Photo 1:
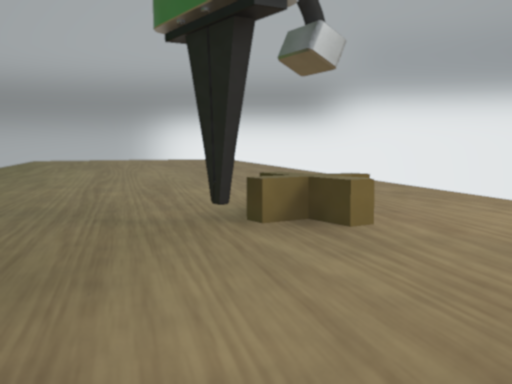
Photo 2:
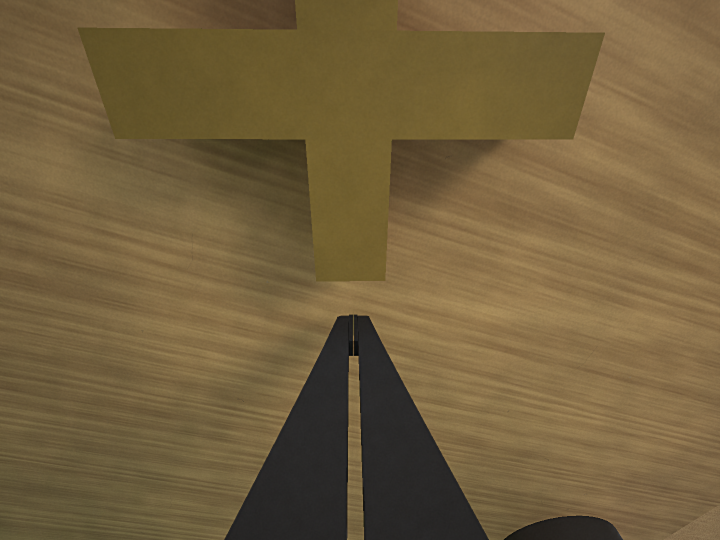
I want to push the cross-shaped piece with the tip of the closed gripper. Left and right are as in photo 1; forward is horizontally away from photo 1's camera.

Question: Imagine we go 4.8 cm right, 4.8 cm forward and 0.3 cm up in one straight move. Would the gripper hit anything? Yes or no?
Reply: Yes
